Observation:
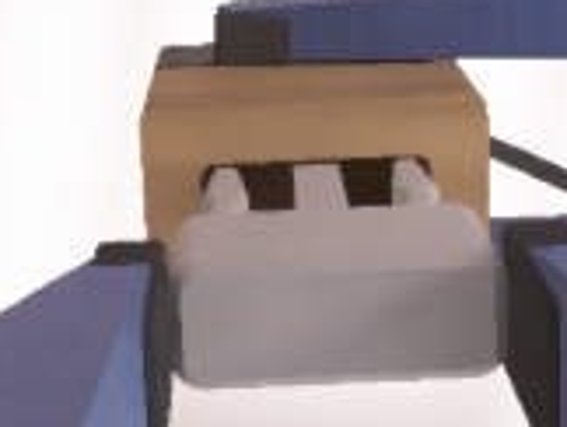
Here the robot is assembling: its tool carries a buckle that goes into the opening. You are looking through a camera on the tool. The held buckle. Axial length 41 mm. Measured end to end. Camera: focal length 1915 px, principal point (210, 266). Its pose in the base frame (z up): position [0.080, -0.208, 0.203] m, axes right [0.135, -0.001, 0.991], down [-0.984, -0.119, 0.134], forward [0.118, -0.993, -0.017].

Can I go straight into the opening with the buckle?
Yes. It's lined up and straight, so slide it straight in.
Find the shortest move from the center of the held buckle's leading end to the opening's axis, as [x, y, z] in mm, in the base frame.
[0.0, 0.0, 0.0]
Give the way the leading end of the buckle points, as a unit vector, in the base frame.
[0.37, -0.93, -0.04]
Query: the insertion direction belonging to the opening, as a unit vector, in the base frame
[0.37, -0.93, -0.04]
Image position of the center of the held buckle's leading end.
(316, 199)
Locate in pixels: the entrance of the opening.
(316, 199)
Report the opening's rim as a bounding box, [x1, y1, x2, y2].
[199, 154, 432, 243]
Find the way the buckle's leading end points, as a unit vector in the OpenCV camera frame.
[0.01, -0.25, 0.97]
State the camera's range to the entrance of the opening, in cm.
18.0 cm
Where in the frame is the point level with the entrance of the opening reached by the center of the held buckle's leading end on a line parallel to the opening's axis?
(316, 199)
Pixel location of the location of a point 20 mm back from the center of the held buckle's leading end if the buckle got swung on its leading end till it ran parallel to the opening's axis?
(325, 252)
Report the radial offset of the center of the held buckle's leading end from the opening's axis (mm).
0.0 mm
